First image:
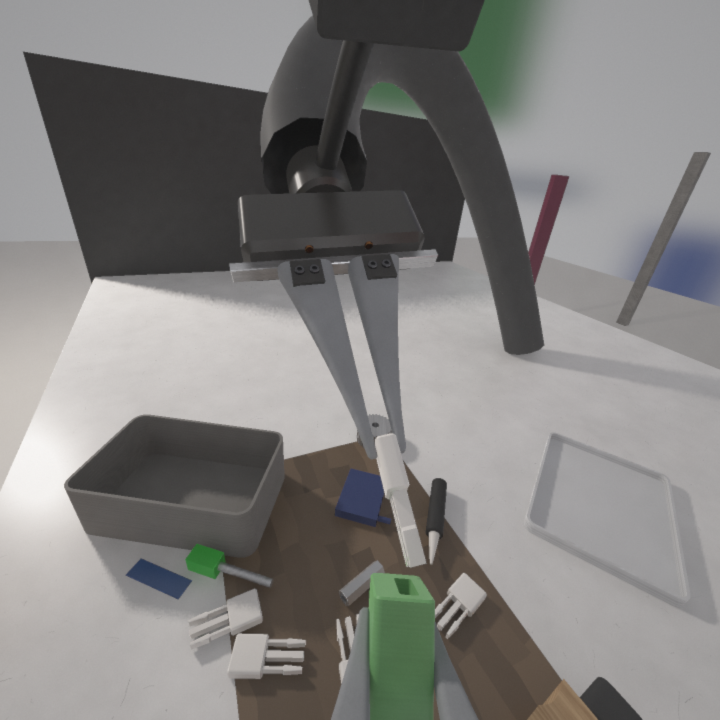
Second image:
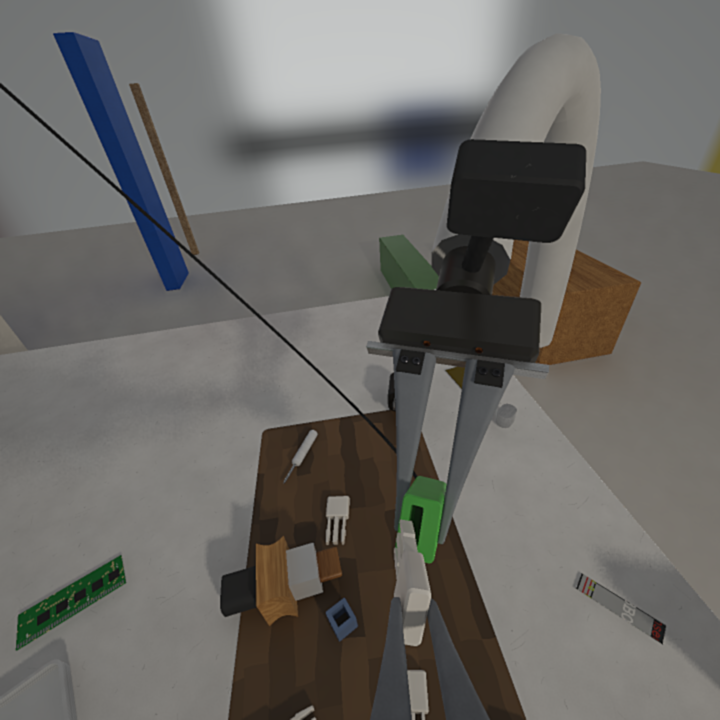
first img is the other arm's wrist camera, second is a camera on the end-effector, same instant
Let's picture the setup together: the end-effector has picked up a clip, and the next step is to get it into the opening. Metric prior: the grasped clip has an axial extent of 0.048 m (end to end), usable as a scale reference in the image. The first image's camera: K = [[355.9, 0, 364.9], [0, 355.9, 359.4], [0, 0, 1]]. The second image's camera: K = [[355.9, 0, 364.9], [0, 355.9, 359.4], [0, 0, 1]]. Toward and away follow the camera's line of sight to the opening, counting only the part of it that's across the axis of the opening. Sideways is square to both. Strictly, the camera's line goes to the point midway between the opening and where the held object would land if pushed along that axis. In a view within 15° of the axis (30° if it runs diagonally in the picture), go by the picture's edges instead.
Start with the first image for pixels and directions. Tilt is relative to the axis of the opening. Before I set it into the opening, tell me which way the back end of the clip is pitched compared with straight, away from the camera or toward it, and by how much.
Away from the camera by 10°
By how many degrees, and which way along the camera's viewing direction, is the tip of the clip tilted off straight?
10° toward the camera
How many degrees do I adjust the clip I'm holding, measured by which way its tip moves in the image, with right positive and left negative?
-18°
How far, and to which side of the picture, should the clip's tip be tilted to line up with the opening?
18° to the left
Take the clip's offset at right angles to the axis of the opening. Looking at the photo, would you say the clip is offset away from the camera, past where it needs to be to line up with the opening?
Yes
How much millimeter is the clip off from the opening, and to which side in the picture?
3.5 mm to the right
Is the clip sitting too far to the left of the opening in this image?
No
